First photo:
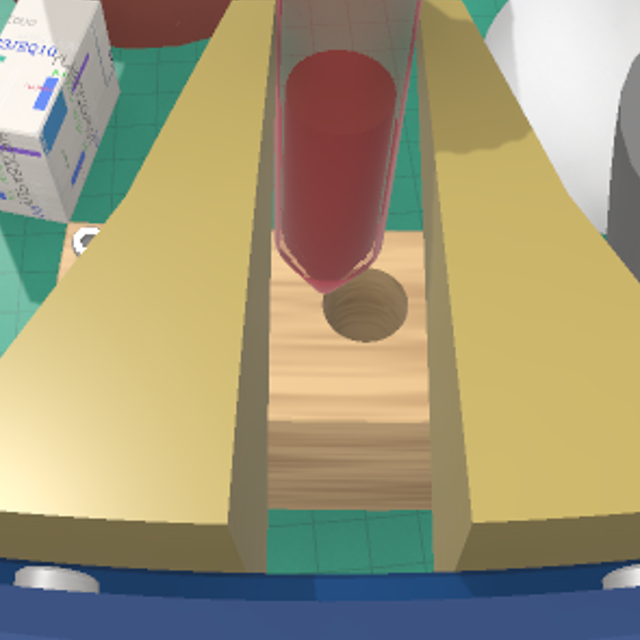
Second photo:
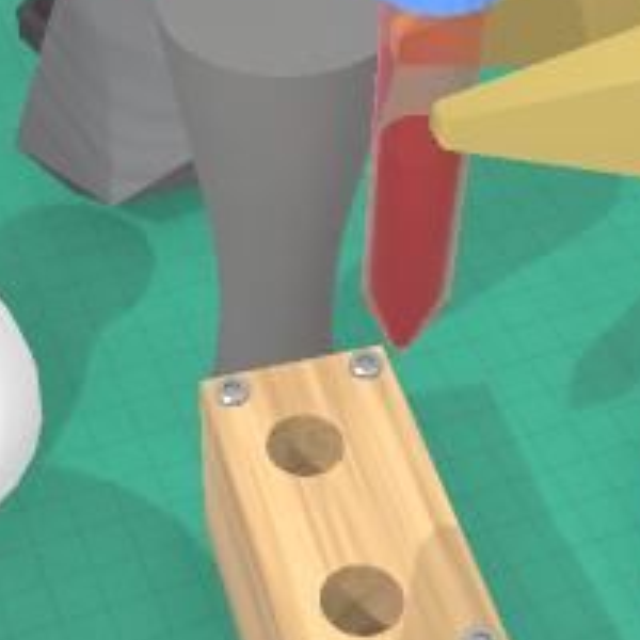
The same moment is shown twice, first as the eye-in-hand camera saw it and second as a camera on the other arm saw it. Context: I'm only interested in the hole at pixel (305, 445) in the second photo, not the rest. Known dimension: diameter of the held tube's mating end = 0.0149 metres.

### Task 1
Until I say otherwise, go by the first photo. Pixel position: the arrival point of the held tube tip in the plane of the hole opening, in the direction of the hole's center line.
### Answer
(325, 375)

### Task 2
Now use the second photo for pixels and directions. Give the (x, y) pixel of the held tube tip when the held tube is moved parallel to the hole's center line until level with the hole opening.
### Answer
(385, 458)

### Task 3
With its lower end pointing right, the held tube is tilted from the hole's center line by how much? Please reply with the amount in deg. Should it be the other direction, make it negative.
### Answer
0.9

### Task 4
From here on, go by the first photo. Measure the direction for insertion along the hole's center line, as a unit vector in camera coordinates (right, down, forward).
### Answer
[-0.04, 0.67, 0.74]

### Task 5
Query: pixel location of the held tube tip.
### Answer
(324, 282)

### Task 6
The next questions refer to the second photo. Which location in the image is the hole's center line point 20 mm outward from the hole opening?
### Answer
(308, 377)

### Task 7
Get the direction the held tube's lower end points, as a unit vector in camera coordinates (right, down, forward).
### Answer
[0.02, 0.61, 0.79]

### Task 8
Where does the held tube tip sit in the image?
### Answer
(400, 344)

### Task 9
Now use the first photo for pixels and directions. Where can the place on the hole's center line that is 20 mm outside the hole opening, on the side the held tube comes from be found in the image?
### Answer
(369, 246)

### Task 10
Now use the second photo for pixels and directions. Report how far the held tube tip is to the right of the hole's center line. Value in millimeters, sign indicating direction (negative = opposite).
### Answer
16

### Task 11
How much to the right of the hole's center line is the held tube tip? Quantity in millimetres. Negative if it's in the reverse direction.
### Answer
16

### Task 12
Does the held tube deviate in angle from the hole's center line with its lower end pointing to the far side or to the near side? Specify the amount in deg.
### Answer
2.2° to the near side

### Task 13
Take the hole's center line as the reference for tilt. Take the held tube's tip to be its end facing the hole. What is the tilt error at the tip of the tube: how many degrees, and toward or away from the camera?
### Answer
2.2° toward the camera

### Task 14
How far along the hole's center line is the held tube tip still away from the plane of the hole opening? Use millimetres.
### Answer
33 mm

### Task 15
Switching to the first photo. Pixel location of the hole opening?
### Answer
(365, 304)

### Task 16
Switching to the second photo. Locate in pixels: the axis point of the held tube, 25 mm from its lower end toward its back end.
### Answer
(411, 234)

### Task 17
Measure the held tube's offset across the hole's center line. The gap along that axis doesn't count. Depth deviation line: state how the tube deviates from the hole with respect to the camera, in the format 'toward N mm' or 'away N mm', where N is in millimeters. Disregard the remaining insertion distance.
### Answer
toward 1 mm

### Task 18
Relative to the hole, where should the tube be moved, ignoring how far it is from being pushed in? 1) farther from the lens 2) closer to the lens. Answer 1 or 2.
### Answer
1
